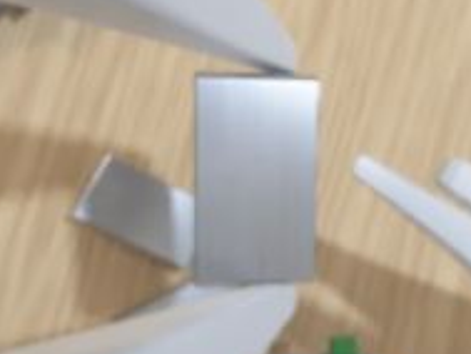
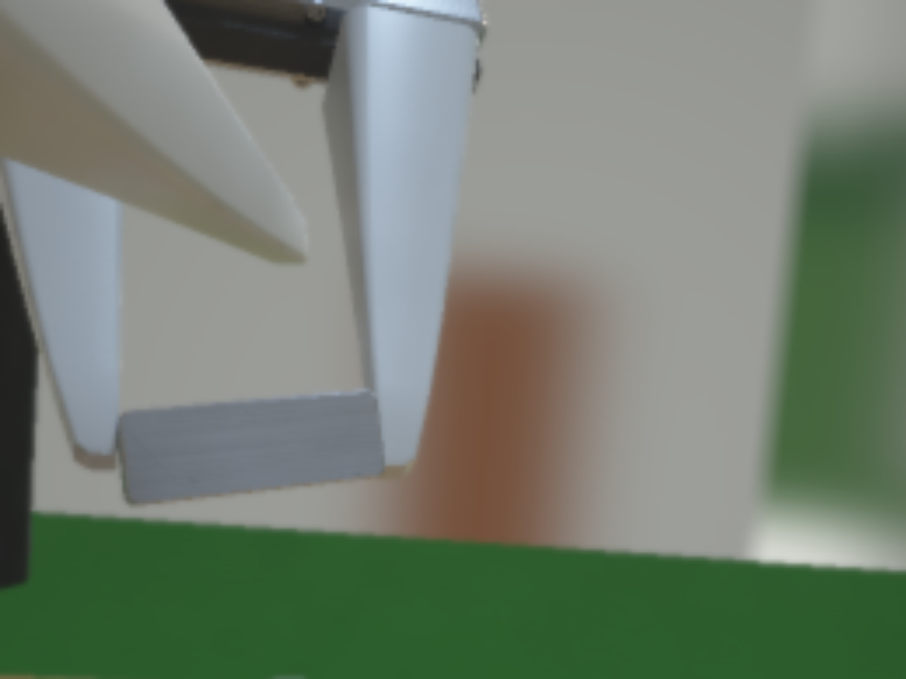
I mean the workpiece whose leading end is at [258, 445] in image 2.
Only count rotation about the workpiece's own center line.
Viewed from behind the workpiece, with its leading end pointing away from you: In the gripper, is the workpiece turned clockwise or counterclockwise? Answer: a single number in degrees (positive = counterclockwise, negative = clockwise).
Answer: -8

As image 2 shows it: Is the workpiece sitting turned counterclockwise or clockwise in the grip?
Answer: counterclockwise

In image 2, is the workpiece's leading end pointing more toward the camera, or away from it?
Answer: toward

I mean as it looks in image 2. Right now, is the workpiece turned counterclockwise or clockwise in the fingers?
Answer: counterclockwise

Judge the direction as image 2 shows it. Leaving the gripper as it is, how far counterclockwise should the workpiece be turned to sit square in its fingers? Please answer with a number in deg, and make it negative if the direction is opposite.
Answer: -8
